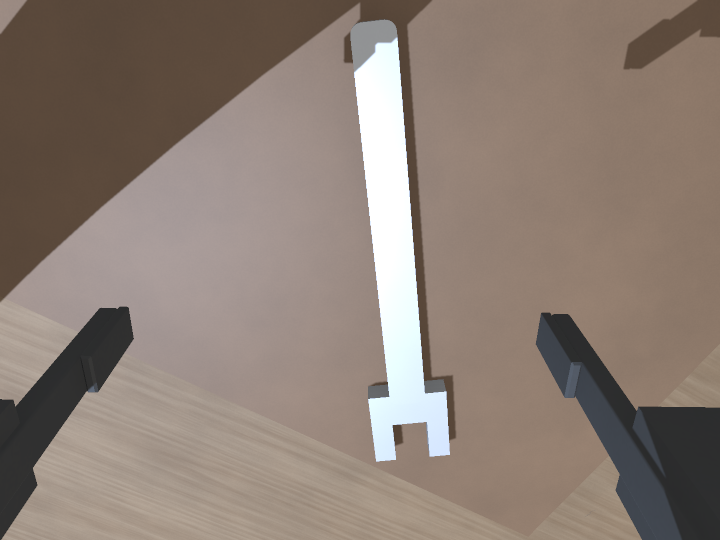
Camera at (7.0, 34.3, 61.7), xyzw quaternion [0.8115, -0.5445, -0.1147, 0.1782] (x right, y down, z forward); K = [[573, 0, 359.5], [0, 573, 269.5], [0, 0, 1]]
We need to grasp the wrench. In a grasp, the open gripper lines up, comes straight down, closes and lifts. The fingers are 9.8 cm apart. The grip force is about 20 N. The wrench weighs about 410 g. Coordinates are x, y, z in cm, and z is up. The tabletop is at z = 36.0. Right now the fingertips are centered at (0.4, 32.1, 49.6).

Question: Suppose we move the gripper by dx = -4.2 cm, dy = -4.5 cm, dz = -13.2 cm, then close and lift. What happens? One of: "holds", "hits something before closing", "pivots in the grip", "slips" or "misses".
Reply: holds
